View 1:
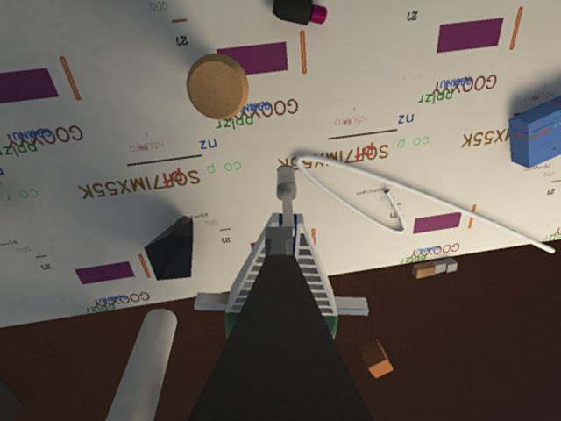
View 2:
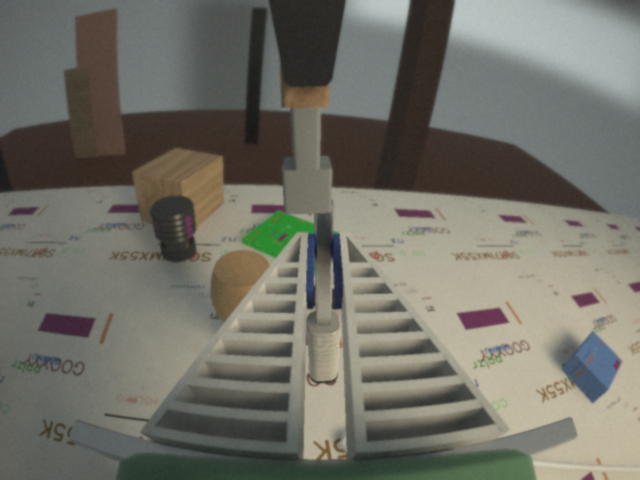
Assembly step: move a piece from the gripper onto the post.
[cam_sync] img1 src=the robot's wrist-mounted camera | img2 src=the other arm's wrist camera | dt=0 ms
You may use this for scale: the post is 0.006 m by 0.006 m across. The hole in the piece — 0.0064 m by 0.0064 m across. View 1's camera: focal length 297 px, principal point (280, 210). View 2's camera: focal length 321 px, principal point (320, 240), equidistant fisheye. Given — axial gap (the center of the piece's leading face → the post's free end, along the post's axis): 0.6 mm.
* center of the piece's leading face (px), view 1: (279, 238)
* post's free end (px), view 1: (288, 232)
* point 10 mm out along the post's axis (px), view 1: (289, 243)
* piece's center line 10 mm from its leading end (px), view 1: (278, 247)
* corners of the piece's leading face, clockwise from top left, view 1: (265, 226), (292, 226), (291, 249), (266, 249)
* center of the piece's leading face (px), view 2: (307, 204)
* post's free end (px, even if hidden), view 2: (323, 200)
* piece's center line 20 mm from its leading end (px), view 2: (306, 137)
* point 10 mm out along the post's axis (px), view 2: (323, 170)
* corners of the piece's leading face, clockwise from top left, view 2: (286, 196), (328, 195), (331, 213), (284, 214)
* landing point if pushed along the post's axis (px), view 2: (307, 206)
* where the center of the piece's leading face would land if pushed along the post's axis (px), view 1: (279, 237)
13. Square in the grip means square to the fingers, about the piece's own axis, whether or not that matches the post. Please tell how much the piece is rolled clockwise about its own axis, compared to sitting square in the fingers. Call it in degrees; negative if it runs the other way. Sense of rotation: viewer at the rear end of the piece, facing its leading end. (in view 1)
0
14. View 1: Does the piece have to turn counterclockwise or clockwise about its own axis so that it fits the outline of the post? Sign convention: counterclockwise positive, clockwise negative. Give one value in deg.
0
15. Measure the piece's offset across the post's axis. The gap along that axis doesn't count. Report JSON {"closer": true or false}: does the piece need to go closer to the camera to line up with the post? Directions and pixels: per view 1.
{"closer": true}
